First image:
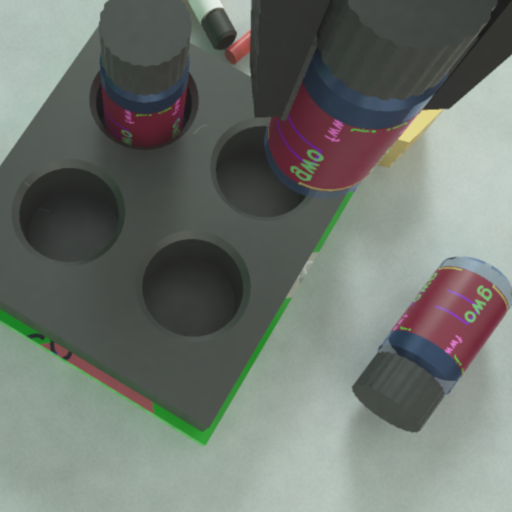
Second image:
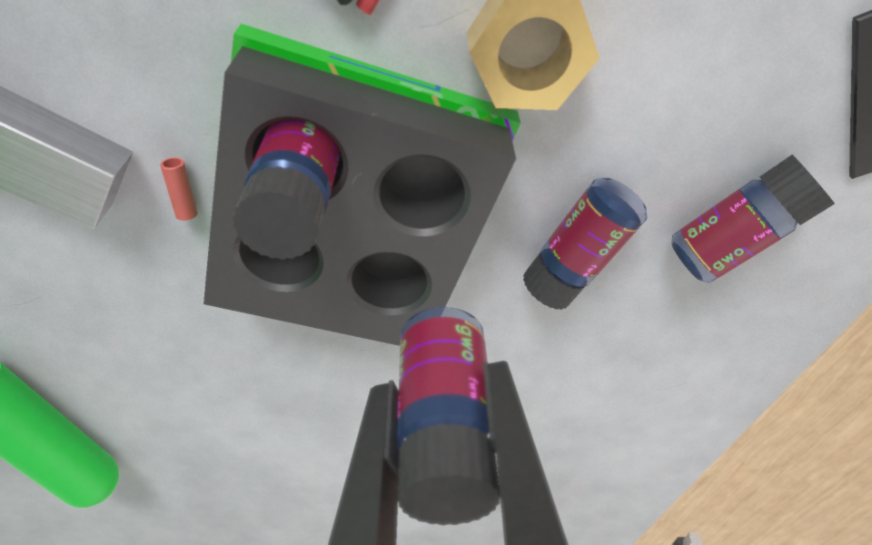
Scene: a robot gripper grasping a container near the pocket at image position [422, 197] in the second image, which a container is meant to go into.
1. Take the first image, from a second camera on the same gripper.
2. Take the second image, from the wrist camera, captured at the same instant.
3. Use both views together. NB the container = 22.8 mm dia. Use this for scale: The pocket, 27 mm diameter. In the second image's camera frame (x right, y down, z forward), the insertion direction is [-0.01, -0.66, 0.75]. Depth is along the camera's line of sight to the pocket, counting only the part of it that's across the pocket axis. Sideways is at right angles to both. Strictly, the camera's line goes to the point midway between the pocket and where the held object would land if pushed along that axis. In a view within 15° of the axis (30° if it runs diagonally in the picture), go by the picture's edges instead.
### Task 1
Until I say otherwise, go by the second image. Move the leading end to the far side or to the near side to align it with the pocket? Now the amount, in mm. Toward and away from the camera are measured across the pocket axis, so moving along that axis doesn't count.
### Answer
Near side, 16 mm
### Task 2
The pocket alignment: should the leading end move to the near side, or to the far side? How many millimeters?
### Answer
Near side, 16 mm
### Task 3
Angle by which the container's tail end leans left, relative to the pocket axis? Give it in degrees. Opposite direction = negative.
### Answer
-1
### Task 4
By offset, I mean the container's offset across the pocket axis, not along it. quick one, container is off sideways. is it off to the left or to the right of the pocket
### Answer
to the right
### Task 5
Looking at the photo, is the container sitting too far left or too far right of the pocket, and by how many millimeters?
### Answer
Too far right, 6 mm
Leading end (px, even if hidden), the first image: [317, 150]
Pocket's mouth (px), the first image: [265, 168]
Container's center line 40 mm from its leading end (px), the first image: [393, 21]
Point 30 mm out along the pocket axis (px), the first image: [290, 109]
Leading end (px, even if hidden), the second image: [442, 331]
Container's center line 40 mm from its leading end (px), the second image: [447, 463]
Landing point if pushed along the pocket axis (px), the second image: [440, 237]
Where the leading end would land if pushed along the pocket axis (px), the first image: [275, 225]
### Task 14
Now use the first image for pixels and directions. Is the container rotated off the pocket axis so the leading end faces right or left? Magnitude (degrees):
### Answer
Left, 1°
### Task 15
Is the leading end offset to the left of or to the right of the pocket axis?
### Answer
Right
